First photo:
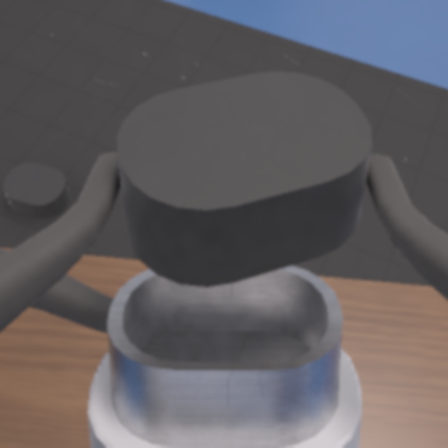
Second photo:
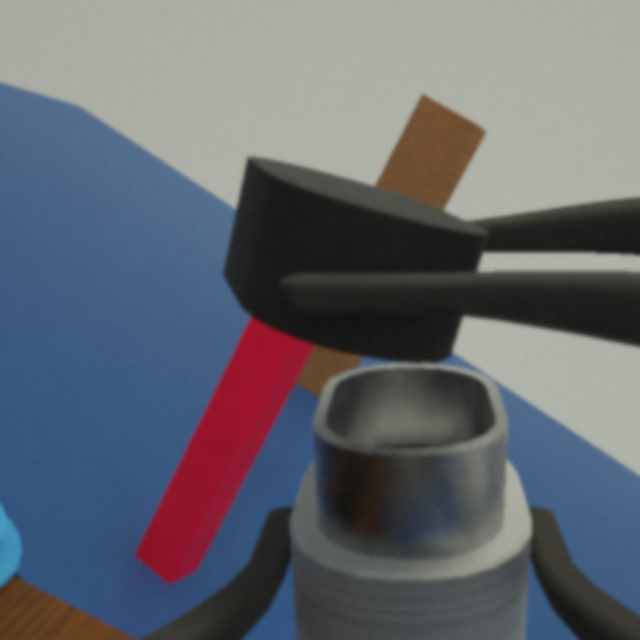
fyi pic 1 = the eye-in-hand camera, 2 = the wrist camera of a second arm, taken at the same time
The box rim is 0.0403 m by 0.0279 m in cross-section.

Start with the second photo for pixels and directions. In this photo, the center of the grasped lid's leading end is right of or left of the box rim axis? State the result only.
left
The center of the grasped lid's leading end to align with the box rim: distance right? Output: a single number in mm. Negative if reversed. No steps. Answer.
11
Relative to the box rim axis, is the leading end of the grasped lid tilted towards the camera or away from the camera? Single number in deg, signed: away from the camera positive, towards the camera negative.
0
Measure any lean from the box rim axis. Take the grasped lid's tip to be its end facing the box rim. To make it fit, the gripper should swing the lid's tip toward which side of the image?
Right
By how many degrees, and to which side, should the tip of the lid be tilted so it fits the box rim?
16° to the right
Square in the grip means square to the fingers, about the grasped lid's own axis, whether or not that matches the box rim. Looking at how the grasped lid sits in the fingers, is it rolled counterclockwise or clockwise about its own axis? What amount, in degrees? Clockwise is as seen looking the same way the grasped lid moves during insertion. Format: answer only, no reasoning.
counterclockwise, 21°
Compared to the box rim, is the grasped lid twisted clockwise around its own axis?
no
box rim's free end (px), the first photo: (225, 310)
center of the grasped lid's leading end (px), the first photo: (243, 206)
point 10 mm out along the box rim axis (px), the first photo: (225, 260)
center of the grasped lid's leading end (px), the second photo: (333, 310)
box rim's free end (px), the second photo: (410, 401)
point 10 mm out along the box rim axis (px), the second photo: (410, 338)
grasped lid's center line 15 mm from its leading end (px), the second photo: (358, 212)
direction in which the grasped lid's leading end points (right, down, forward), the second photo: [-0.27, 0.92, 0.29]
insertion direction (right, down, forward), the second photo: [0.00, 0.95, 0.32]
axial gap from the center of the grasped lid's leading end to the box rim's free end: 14 mm
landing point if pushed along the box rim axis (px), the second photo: (336, 395)
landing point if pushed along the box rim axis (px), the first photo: (243, 269)
